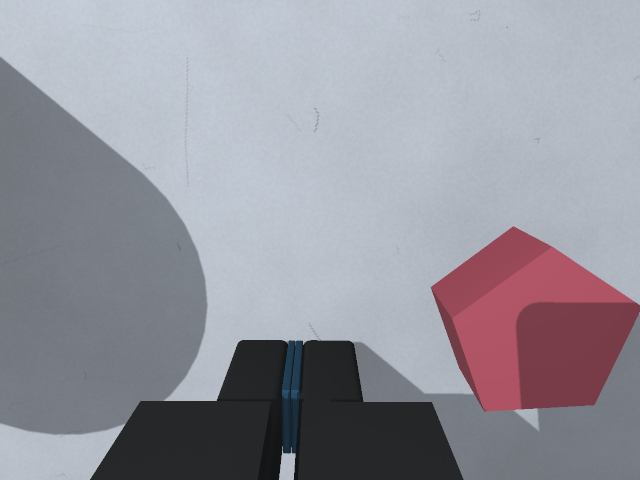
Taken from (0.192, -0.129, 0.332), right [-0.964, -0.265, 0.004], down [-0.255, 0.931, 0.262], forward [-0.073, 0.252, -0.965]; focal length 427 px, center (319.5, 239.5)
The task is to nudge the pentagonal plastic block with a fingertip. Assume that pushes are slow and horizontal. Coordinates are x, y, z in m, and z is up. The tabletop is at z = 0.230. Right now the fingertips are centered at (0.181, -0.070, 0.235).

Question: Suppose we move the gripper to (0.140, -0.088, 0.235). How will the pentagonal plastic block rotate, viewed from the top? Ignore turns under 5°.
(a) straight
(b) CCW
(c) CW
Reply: b
